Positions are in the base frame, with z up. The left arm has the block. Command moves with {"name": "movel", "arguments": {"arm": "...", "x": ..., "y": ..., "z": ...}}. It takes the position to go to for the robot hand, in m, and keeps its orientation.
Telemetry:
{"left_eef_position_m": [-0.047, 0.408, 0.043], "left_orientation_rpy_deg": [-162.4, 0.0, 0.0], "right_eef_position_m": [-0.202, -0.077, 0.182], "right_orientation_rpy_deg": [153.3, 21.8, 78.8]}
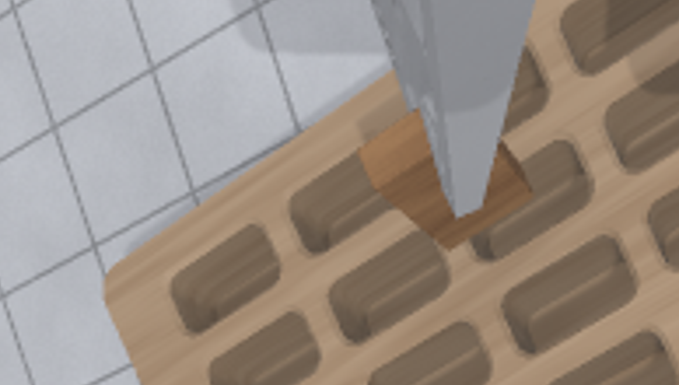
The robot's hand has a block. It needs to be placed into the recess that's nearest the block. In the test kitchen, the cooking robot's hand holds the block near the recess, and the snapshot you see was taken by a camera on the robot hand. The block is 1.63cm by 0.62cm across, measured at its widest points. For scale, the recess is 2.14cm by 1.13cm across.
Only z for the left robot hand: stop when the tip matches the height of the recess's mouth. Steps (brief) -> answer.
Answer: Now at [-0.047, 0.408, 0.043]
Move by [0.000, 0.000, -0.004]
x: -0.047 + 0.000 = -0.047
y: 0.408 + 0.000 = 0.408
z: 0.043 - 0.004 = 0.039
=> {"name": "movel", "arguments": {"arm": "left", "x": -0.047, "y": 0.408, "z": 0.039}}
